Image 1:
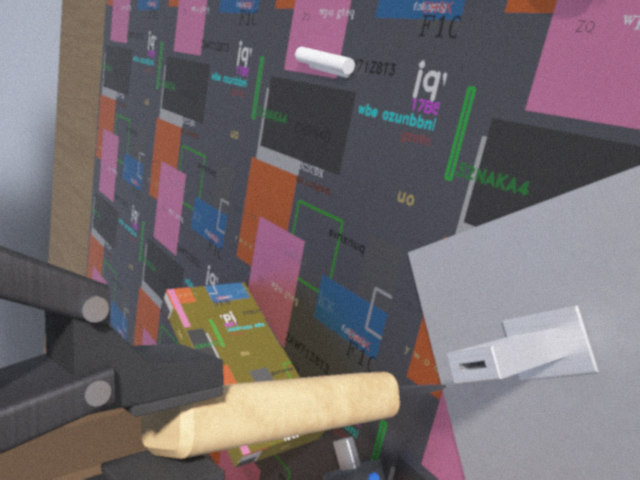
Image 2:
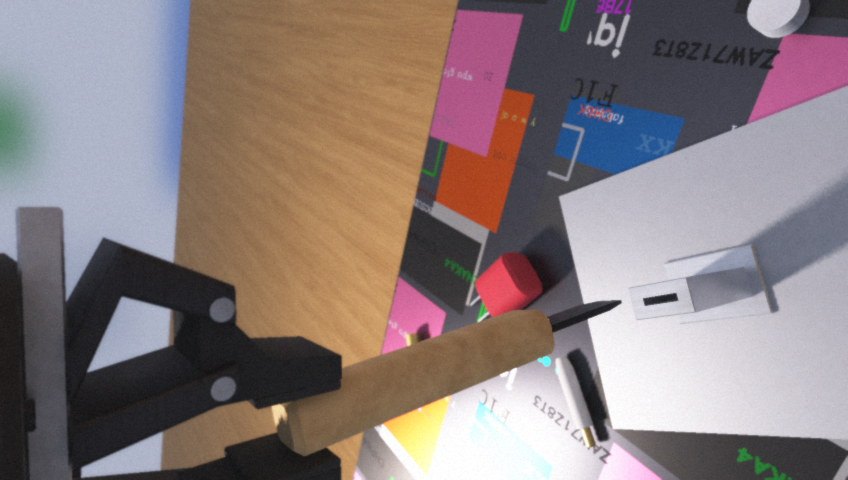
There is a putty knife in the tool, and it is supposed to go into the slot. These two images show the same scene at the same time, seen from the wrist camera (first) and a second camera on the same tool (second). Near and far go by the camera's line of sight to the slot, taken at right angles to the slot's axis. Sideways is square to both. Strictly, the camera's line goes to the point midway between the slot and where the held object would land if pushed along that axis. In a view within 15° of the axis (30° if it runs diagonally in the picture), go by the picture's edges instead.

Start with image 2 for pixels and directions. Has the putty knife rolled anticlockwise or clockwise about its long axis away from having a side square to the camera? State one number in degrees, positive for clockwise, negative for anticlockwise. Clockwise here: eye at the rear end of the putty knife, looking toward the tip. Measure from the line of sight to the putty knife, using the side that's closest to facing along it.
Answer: +14

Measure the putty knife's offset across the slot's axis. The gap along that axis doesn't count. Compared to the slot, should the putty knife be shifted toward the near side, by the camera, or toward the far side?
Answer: Toward the near side, 2.6 mm.

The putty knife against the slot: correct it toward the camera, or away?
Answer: toward the camera

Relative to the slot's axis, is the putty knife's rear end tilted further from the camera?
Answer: yes

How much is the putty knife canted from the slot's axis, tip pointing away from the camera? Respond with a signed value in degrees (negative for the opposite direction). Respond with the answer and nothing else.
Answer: -10

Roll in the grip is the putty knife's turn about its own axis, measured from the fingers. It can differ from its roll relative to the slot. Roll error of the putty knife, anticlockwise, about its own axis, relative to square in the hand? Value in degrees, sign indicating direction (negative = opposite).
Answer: +12

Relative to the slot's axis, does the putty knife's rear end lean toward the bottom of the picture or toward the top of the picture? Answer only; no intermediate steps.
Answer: down
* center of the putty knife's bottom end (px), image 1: (434,386)
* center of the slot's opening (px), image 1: (472,365)
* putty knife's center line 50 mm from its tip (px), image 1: (351,397)
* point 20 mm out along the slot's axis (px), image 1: (442,374)
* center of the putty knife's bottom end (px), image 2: (609,301)
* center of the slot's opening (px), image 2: (660,299)
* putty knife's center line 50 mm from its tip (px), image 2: (501,342)
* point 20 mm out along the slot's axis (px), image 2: (633,305)
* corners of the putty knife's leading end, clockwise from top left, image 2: (598,300), (621,299), (622,303), (599,303)
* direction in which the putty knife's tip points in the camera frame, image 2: [0.84, -0.18, 0.51]
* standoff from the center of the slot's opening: 29.9 mm
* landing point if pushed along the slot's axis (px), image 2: (651,293)
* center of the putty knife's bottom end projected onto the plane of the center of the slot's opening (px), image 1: (479,371)

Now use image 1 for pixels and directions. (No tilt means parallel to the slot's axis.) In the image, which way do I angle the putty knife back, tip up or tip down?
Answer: Tip up

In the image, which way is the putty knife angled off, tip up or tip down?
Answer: Tip down

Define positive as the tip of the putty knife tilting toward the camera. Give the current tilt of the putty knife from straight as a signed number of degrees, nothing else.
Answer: -11

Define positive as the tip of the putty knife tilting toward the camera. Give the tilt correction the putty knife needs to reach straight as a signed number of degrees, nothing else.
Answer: 11
